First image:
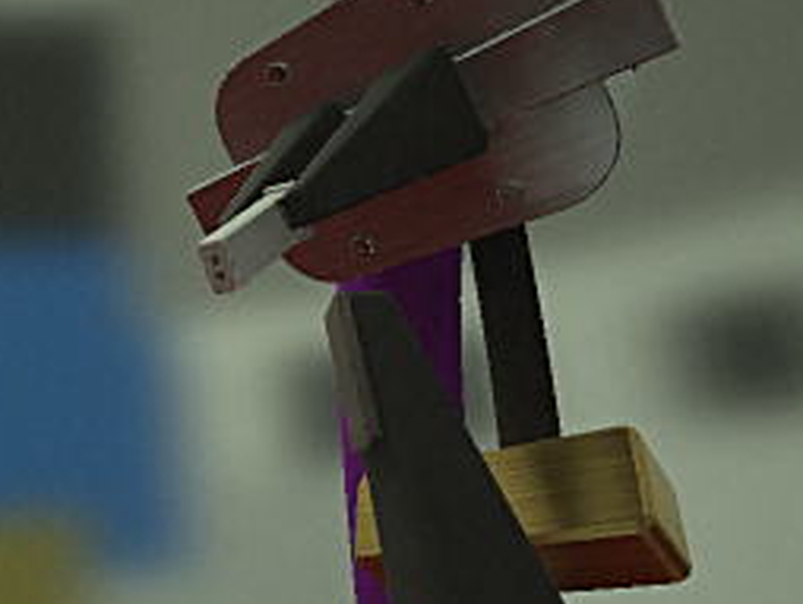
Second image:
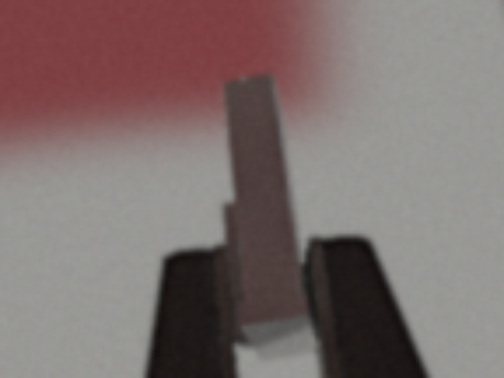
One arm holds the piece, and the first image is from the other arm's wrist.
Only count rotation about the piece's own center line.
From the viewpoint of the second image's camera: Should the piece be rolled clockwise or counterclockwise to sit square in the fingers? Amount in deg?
clockwise, 9.9 deg

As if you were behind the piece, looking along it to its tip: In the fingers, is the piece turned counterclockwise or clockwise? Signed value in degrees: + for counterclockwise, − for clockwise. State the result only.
9.9

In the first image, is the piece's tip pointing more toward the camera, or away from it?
toward

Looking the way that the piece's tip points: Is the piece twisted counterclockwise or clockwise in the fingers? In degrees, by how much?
counterclockwise, 9.9 deg
